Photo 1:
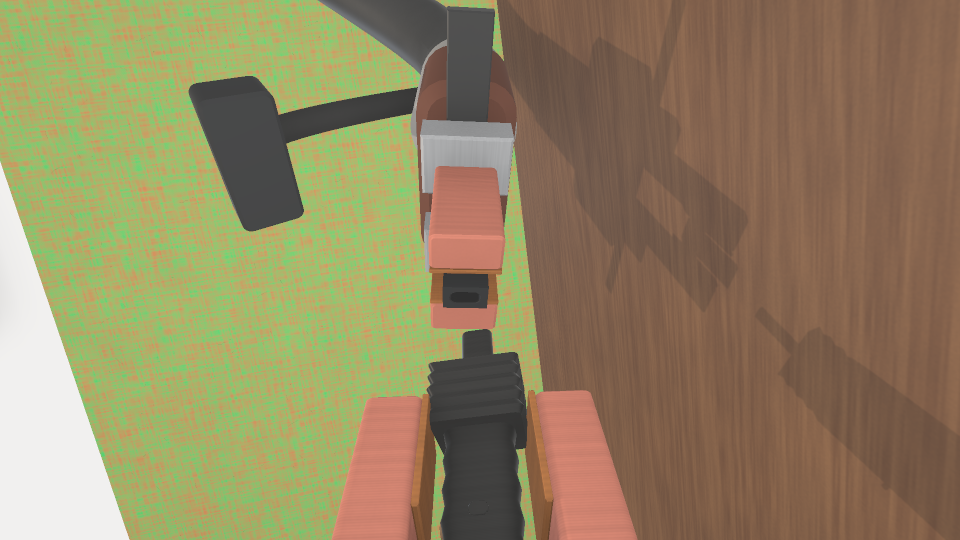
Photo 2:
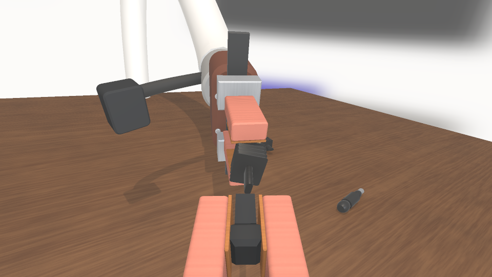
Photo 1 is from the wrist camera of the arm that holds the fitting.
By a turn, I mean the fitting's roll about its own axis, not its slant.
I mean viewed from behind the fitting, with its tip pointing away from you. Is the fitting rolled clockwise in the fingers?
No
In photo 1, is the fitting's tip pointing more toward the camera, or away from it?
Away
